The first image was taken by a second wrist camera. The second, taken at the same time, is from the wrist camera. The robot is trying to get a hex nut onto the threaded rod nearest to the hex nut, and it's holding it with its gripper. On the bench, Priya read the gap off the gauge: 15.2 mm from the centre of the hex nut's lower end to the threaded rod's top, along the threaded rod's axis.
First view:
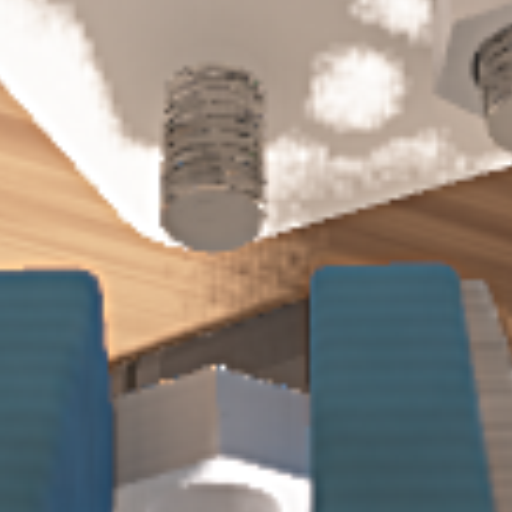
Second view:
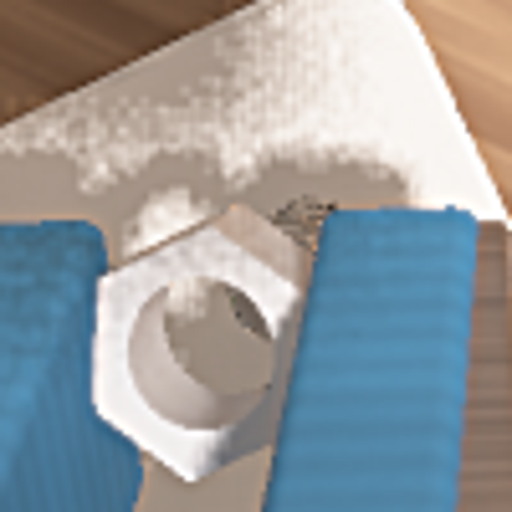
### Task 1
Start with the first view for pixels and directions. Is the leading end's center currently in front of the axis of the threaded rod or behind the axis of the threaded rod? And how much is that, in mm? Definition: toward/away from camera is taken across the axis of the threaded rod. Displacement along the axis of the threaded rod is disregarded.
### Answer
1.9 mm behind

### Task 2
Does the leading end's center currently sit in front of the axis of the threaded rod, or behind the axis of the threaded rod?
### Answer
behind
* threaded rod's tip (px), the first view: [211, 222]
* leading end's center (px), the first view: [209, 422]
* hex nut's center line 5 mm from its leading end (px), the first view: [212, 490]
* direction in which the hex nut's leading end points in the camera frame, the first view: [-0.06, -0.77, 0.64]
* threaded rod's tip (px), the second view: [281, 287]
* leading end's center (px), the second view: [232, 320]
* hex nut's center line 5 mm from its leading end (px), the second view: [209, 344]
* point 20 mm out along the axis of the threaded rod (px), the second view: [216, 375]
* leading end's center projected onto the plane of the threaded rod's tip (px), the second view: [280, 260]
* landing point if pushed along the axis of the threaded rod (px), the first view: [213, 238]

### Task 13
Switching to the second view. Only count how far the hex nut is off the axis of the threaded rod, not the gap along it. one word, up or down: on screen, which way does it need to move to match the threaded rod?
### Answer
down
